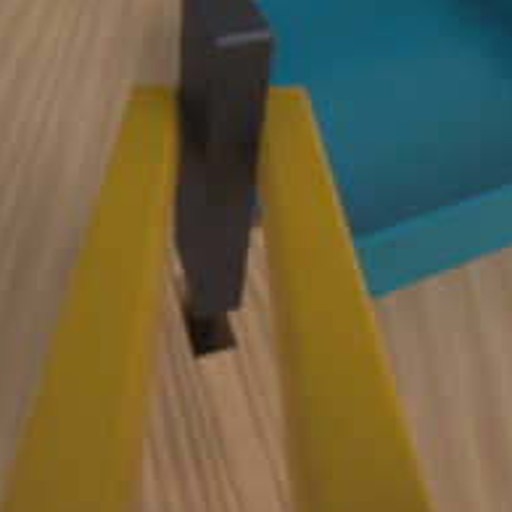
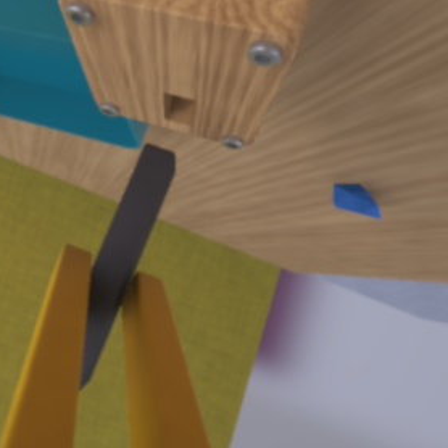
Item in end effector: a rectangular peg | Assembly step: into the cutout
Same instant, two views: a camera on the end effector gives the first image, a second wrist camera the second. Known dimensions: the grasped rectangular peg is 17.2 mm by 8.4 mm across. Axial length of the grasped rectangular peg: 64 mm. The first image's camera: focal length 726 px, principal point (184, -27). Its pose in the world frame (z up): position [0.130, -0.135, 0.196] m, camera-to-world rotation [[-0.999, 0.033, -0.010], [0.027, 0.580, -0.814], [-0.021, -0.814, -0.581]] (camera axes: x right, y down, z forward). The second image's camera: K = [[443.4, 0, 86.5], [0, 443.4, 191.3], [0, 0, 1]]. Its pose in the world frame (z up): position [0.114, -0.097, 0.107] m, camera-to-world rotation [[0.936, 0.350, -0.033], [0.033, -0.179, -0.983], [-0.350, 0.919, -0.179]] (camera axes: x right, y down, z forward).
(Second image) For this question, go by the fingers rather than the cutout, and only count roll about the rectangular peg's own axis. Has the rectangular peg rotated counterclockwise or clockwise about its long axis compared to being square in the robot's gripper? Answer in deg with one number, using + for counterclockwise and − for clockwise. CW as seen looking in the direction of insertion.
17
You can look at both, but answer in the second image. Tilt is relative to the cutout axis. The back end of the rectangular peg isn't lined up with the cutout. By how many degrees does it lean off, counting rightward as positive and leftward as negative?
-3°
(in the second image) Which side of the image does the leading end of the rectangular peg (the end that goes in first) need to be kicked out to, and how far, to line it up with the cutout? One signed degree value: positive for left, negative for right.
3°
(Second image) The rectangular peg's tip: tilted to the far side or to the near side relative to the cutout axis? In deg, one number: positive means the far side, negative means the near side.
-2
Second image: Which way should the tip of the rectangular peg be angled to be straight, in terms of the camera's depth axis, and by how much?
Away from the camera, 2°
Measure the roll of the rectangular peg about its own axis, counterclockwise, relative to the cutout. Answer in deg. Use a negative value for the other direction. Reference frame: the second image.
0
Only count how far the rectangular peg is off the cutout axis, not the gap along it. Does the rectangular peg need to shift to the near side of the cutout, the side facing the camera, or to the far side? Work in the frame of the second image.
far
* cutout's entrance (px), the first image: (203, 310)
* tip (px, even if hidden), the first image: (205, 274)
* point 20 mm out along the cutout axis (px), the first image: (203, 252)
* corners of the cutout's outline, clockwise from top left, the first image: (171, 277), (212, 266), (238, 346), (194, 359)
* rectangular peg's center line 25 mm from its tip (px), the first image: (212, 186)
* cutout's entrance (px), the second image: (179, 110)
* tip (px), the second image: (161, 157)
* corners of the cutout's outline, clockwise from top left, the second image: (163, 92), (196, 100), (193, 127), (164, 119)
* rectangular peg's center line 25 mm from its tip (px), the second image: (126, 240)
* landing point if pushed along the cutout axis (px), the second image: (179, 108)
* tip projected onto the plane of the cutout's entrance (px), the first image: (206, 317)
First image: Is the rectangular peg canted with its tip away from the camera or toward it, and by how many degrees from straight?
Tip toward the camera, 2°
